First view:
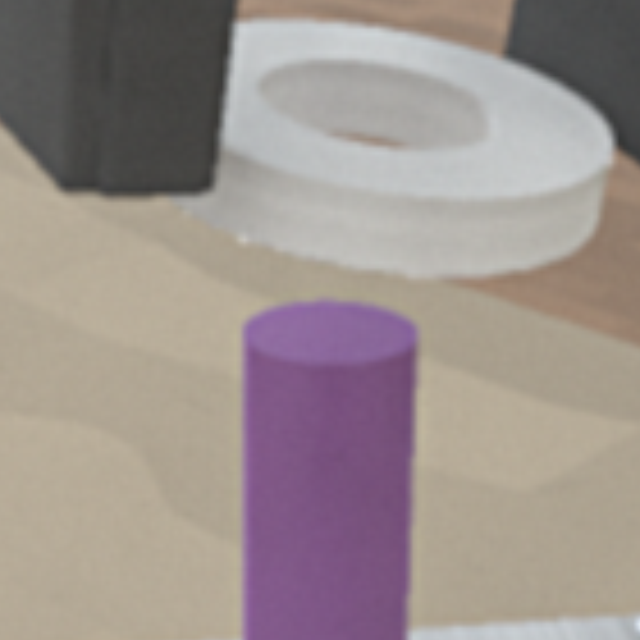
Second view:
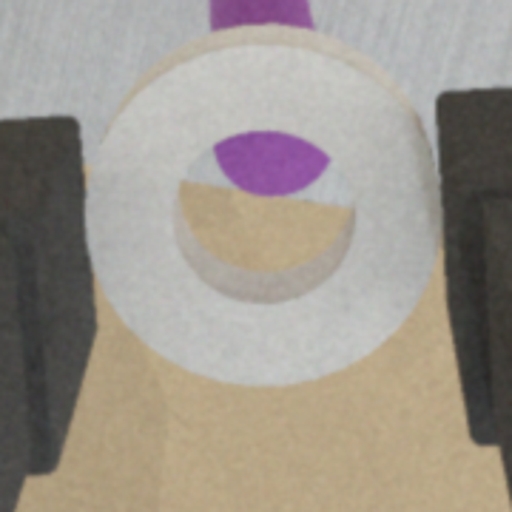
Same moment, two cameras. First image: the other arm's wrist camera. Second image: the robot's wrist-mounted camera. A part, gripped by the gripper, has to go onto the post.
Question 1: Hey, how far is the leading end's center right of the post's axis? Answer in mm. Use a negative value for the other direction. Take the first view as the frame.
3
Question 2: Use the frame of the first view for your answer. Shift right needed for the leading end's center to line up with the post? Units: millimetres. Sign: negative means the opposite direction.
-3
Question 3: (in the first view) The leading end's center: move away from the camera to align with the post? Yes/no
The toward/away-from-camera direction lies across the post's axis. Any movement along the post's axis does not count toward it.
Yes
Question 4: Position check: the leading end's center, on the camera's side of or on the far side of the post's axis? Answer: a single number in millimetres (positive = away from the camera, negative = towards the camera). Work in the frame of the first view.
-2
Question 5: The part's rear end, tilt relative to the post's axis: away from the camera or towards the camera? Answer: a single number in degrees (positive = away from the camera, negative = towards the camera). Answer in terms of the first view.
-4
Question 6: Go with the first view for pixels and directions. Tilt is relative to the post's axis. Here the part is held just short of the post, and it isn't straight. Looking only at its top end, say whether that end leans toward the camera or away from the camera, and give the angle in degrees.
Toward the camera, 4°
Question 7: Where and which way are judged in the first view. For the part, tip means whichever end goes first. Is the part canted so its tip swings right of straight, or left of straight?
Left
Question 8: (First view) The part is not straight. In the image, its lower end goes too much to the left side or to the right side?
left
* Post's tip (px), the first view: (330, 331)
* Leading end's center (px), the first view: (366, 178)
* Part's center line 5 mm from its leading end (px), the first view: (375, 120)
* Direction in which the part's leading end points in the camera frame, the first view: [-0.15, 0.84, 0.52]
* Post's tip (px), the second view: (275, 141)
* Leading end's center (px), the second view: (266, 189)
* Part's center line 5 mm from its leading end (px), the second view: (264, 210)
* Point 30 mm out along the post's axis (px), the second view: (294, 302)
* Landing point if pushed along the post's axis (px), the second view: (259, 123)
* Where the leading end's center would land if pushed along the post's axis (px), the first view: (363, 339)
